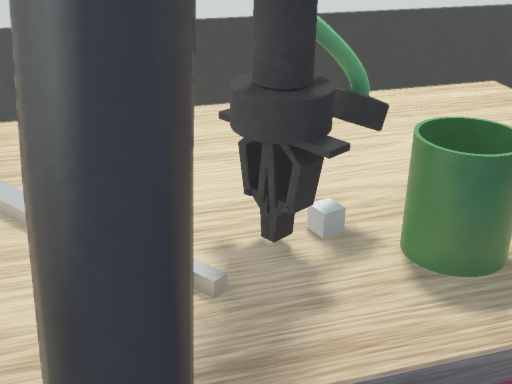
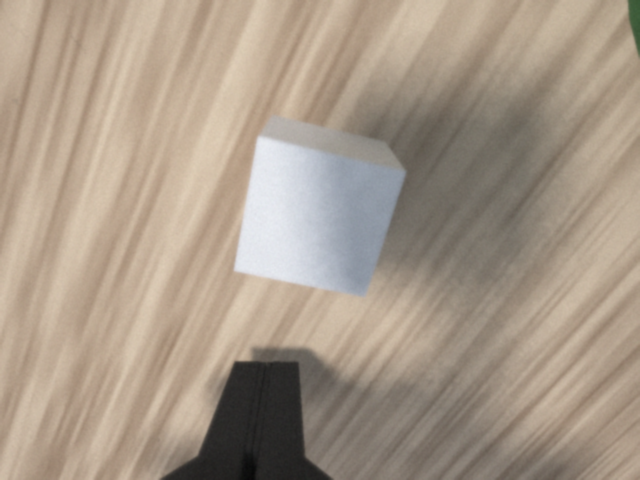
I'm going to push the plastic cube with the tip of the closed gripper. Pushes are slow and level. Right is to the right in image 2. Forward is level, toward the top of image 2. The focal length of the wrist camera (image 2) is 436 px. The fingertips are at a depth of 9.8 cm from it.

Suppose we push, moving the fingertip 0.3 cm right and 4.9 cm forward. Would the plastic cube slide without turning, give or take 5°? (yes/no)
no

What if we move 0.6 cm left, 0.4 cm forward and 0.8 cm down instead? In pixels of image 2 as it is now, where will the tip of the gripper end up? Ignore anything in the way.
(245, 362)

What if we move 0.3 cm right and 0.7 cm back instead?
(280, 422)

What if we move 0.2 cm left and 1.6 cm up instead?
(248, 460)

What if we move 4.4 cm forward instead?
(254, 216)

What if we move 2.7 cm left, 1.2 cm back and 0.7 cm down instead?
(166, 417)
